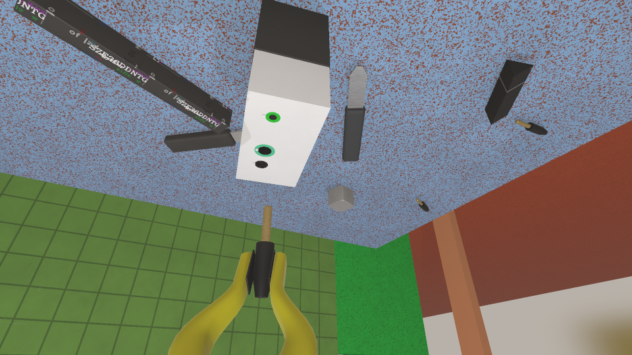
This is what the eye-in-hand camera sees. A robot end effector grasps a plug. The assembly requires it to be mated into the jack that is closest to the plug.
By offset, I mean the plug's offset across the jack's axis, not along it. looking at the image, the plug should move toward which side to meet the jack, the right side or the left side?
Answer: the left side
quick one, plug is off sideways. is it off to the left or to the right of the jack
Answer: to the right
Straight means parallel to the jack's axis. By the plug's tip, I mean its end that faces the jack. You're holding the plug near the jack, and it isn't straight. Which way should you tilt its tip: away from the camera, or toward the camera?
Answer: away
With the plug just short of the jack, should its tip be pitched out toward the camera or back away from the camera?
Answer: Back away from the camera
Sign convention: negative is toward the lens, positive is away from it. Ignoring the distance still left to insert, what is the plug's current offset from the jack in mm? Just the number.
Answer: 3.5
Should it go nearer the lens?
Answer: Yes
